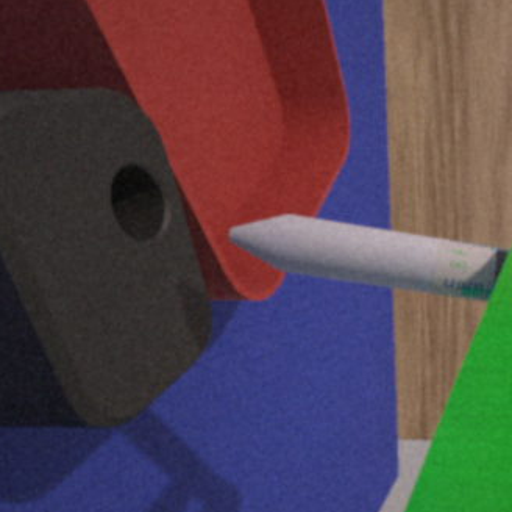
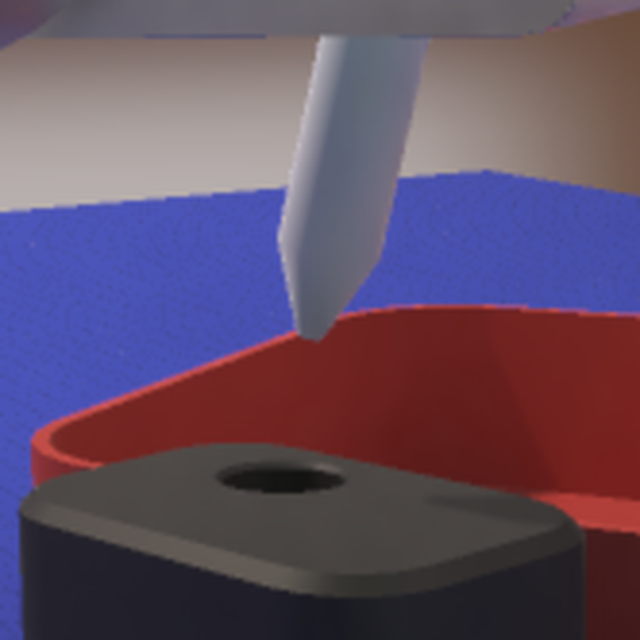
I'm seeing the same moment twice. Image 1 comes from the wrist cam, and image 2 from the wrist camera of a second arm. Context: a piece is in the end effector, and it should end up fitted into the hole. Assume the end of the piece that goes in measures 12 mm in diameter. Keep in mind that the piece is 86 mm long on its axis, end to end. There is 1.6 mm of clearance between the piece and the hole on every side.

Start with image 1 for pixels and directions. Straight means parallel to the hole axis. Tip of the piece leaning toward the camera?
Yes
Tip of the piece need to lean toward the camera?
No
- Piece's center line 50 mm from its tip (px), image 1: (469, 271)
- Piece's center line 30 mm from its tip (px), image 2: (363, 88)
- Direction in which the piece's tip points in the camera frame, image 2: [-0.16, 0.95, 0.26]
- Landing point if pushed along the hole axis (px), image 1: (147, 235)
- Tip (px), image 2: (309, 336)
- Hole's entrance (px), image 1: (142, 203)
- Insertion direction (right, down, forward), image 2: [0.04, 0.99, 0.15]
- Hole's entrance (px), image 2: (283, 476)
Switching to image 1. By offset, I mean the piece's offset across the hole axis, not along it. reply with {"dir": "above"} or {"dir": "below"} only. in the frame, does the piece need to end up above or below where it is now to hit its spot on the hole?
{"dir": "above"}
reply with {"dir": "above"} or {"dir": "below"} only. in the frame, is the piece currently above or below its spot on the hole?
{"dir": "below"}
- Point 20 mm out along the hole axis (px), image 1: (236, 202)
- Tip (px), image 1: (231, 234)
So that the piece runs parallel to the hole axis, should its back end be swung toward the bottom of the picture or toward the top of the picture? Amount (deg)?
Up, 10 degrees
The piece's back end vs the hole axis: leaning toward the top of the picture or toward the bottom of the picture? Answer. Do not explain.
Down
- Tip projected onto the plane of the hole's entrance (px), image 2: (312, 487)
